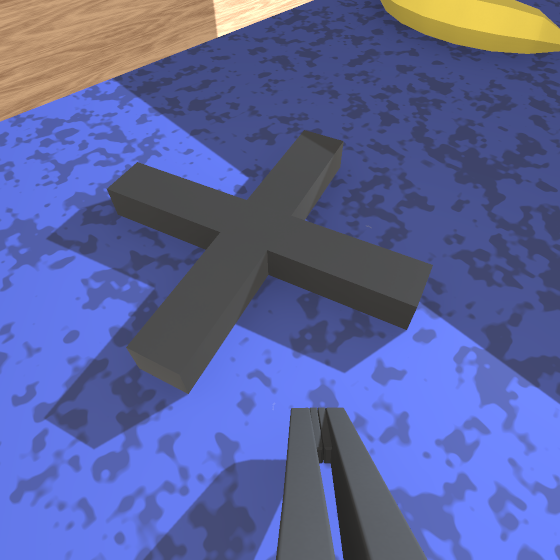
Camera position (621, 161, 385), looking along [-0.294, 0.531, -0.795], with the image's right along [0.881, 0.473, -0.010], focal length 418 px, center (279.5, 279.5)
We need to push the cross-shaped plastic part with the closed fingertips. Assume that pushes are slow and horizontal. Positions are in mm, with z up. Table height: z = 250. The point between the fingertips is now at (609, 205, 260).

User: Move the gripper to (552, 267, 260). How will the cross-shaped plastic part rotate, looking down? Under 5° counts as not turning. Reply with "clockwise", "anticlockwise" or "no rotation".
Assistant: no rotation

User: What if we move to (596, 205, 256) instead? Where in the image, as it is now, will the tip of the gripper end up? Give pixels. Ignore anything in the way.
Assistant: (280, 399)

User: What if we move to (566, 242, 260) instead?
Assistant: (255, 277)

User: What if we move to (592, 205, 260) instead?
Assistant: (269, 388)
